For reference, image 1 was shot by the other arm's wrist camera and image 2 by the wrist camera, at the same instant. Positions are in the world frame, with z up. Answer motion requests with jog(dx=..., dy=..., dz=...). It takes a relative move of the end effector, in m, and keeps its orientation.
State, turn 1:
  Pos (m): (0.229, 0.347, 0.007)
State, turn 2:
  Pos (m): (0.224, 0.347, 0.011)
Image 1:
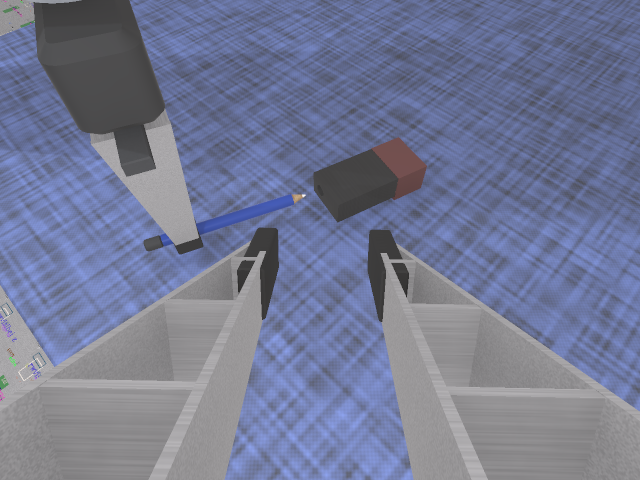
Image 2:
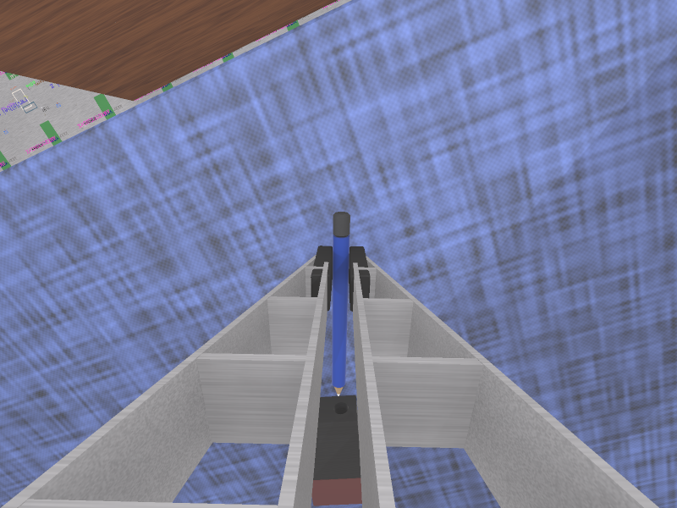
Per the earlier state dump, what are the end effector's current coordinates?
(0.224, 0.347, 0.011)
